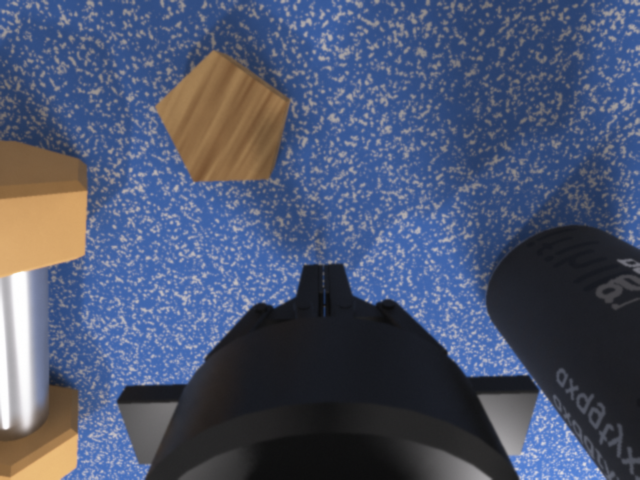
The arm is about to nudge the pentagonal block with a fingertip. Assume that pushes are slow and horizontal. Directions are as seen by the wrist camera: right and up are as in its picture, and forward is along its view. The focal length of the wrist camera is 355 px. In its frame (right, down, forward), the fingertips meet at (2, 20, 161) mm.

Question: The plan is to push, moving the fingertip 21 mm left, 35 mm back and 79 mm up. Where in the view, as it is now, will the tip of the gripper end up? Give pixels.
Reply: (265, 72)

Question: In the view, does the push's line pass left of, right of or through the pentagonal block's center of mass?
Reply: Right of it

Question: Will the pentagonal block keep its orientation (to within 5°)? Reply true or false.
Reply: false

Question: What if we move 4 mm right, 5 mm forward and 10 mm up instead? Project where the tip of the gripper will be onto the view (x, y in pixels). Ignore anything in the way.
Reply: (332, 259)

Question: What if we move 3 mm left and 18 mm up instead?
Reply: (318, 243)
